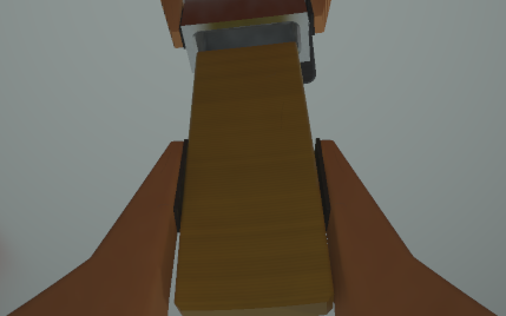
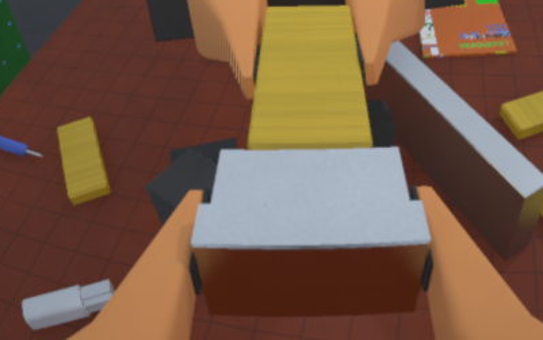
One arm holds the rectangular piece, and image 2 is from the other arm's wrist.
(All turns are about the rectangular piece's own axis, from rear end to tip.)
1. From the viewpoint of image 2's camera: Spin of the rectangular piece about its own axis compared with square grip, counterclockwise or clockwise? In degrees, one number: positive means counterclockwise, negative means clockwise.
-6

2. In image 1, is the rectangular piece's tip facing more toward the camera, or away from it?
Away
